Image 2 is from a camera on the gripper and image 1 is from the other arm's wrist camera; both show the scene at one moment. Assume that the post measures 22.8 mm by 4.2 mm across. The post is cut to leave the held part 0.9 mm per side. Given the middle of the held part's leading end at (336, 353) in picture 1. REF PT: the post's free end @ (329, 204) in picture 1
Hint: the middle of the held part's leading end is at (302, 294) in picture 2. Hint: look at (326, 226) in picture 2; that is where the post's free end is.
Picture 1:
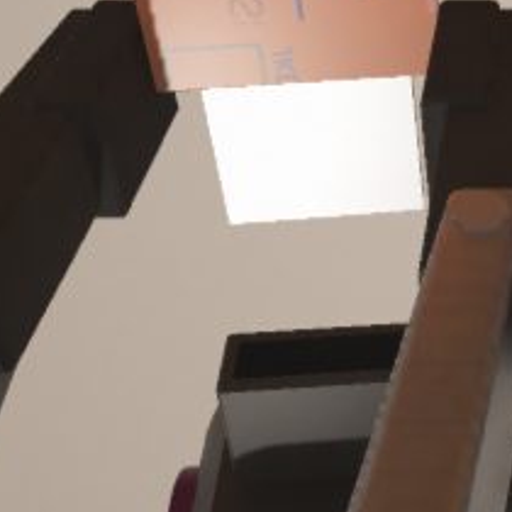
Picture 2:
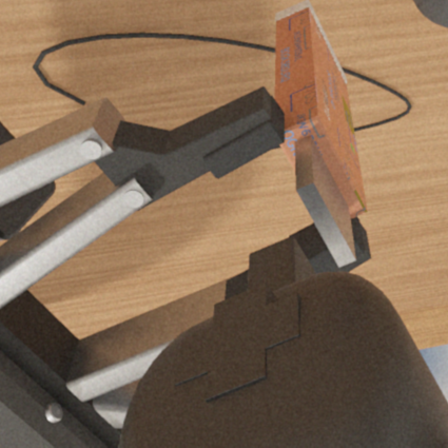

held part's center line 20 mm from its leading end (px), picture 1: (350, 457)
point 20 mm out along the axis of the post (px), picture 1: (347, 321)
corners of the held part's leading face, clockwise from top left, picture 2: (247, 253), (292, 234), (352, 332), (310, 349)
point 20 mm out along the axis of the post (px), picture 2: (331, 284)
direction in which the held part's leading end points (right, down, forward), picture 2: [-0.11, -0.48, 0.87]
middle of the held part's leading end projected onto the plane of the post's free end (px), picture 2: (300, 240)
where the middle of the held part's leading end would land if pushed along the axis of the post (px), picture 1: (318, 242)
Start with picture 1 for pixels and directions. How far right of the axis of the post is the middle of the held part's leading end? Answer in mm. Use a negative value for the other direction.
-2
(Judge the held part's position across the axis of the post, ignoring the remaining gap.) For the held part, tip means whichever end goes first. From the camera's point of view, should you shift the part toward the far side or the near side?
The far side
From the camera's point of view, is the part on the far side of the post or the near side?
The near side
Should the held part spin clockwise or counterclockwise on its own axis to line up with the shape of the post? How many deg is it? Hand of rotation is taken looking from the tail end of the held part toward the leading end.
clockwise, 0.6 degrees
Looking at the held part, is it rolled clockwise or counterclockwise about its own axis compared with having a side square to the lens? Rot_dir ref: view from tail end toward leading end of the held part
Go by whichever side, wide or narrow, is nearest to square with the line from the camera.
counterclockwise
